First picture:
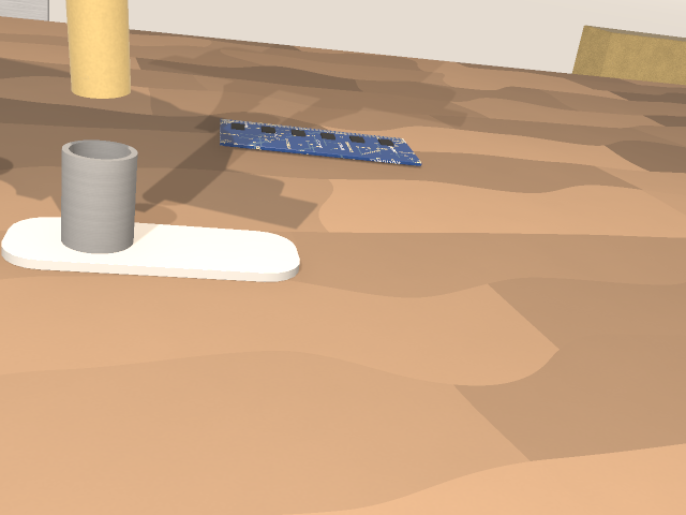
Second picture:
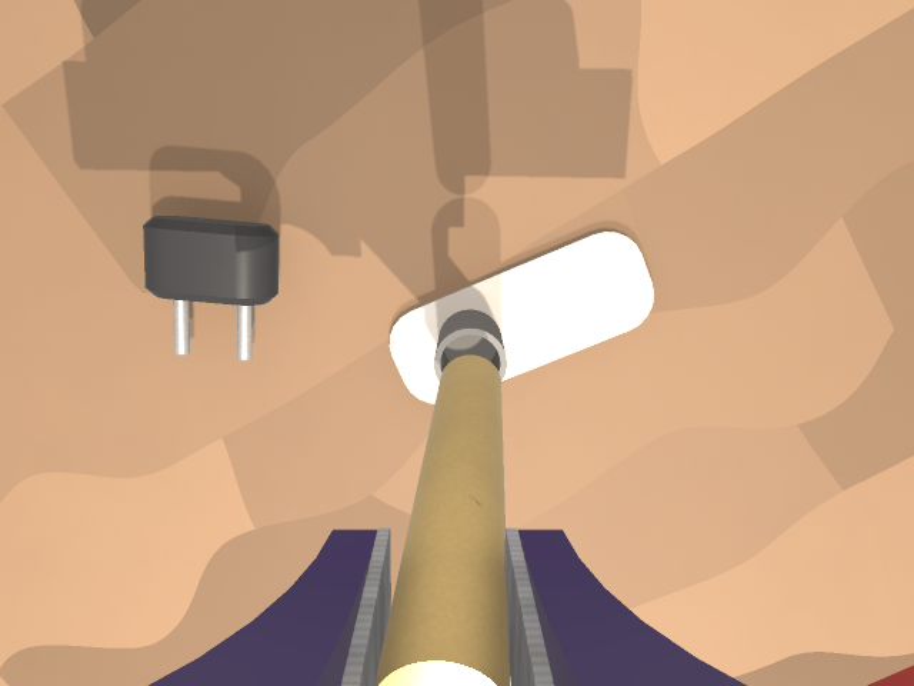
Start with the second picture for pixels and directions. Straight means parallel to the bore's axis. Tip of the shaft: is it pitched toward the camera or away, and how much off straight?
Toward, 5°

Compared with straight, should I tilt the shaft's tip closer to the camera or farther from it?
Farther from the camera.

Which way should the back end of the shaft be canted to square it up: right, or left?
It should be canted right.

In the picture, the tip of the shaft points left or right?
right

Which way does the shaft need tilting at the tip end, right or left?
Left
